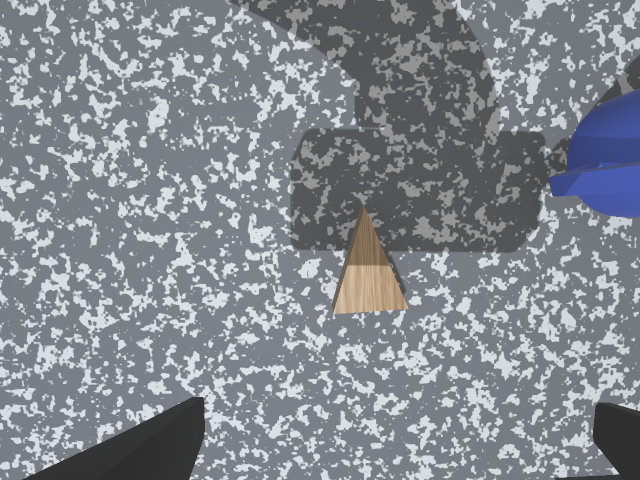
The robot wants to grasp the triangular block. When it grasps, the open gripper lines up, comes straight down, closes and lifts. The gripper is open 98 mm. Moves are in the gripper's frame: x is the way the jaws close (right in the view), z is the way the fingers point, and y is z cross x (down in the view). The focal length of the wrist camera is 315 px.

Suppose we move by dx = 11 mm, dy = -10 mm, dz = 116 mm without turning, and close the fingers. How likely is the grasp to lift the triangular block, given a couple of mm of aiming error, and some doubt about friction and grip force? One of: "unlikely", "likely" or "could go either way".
could go either way

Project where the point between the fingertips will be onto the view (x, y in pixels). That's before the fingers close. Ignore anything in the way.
(371, 278)
